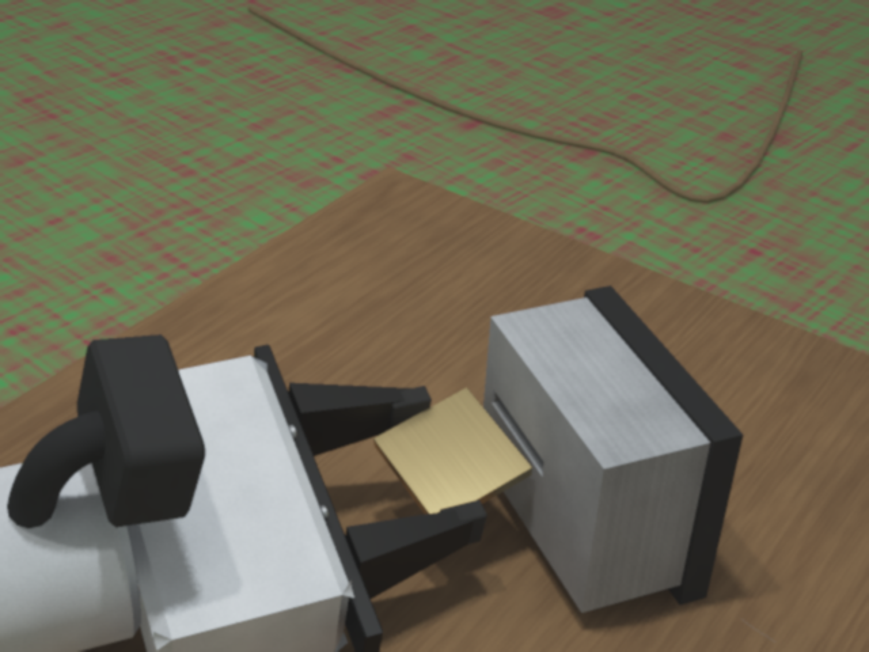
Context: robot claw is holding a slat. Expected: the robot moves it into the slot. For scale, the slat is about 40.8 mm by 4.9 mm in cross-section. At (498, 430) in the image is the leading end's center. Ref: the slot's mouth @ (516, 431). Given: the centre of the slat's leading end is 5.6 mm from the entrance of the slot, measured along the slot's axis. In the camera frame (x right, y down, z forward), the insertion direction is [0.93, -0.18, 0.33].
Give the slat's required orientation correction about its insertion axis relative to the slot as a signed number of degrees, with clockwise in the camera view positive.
-12.5°
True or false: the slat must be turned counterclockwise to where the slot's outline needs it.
True
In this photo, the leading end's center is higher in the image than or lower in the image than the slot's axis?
Higher
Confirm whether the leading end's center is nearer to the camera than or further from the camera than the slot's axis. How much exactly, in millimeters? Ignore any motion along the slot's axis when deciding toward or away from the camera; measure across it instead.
2.3 mm further
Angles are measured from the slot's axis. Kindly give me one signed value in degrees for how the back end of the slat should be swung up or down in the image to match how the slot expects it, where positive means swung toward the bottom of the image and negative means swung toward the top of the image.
-15.8°
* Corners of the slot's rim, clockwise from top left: (493, 391), (542, 462), (541, 473), (492, 402)
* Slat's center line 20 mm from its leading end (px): (451, 457)
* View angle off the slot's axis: 68.3 degrees
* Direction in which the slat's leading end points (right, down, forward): [0.84, -0.45, 0.31]
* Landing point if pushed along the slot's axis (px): (513, 426)
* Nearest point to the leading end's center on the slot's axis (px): (502, 434)
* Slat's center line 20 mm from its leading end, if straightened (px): (446, 442)
